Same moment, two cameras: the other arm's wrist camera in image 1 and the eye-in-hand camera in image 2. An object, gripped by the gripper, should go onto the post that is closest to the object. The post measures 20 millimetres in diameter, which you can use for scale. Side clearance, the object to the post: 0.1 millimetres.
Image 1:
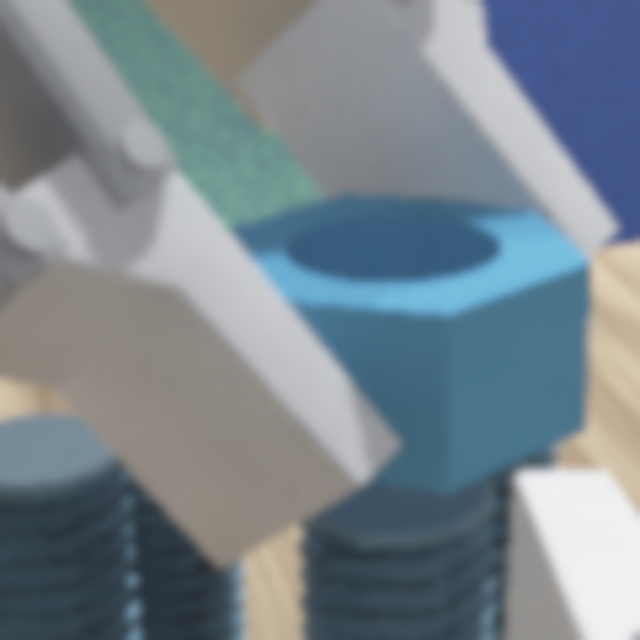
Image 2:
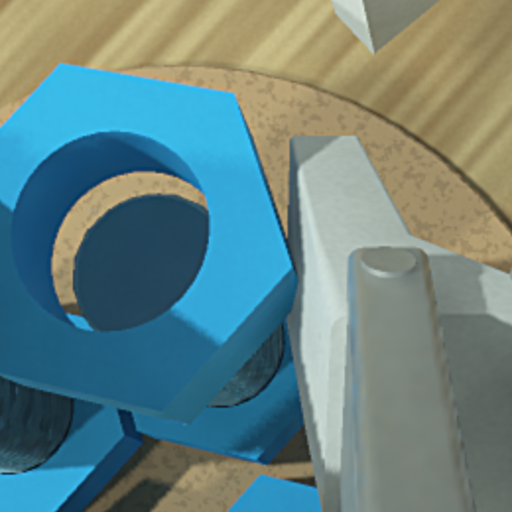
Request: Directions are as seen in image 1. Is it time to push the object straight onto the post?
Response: Yes. It's lined up and straight, so push it straight on.
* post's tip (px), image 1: [394, 489]
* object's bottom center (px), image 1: [393, 414]
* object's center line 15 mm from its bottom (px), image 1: [392, 267]
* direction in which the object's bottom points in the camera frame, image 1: [0.06, 0.92, 0.38]
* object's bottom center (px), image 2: [141, 260]
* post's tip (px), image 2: [153, 273]
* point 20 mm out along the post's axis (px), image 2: [119, 238]
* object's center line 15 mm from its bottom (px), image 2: [112, 233]
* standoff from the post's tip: 8.0 mm
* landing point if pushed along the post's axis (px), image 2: [153, 273]
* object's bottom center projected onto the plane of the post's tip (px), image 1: [394, 488]
